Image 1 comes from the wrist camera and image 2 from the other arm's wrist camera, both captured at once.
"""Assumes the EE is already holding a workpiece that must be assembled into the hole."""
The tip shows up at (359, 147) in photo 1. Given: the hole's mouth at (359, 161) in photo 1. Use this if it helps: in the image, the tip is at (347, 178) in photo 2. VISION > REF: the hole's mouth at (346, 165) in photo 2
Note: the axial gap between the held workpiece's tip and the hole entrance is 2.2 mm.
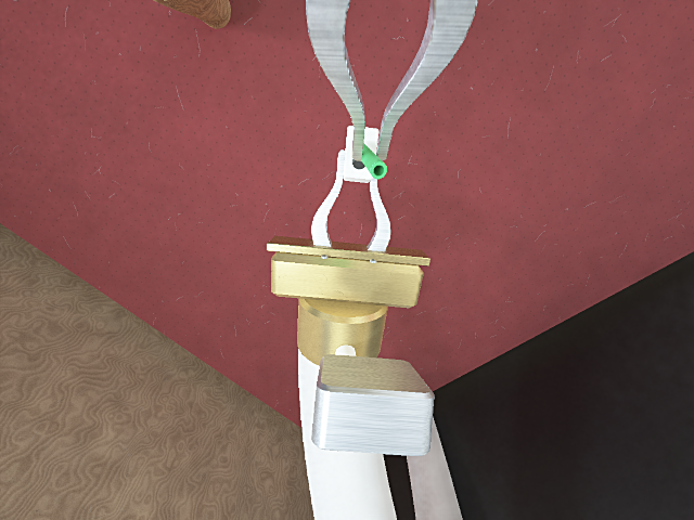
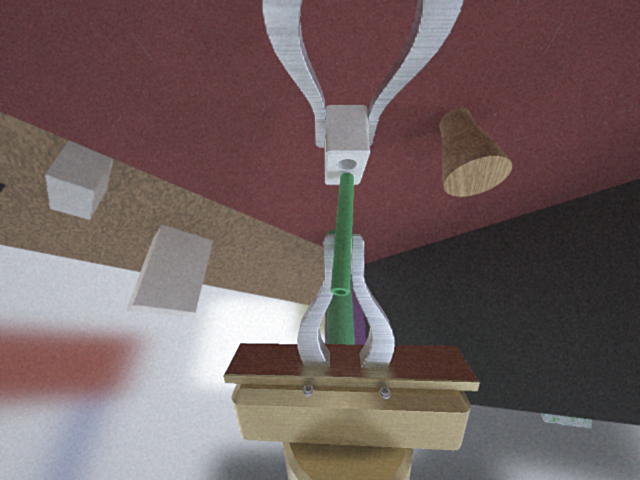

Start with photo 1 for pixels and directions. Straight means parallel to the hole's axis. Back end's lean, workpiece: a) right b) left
a

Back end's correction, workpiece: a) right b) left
b

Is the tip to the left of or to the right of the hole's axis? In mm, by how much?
0 mm

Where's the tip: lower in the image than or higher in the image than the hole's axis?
Higher

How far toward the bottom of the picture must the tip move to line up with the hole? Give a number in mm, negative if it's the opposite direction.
8

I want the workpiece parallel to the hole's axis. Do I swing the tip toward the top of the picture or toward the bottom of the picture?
Down

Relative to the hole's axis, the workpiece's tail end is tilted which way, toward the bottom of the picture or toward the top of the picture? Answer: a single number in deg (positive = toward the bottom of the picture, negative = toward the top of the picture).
20

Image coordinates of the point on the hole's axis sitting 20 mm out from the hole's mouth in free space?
(361, 155)

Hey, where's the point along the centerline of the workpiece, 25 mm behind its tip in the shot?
(366, 155)

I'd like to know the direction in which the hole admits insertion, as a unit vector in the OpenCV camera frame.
[-0.02, -0.21, 0.98]

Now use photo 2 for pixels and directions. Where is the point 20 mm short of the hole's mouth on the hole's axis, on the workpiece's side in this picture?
(348, 206)

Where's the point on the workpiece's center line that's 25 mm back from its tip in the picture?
(344, 218)

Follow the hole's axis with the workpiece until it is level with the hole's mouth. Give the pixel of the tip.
(346, 173)

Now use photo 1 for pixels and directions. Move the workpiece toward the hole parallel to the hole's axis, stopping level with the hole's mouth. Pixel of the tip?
(359, 148)
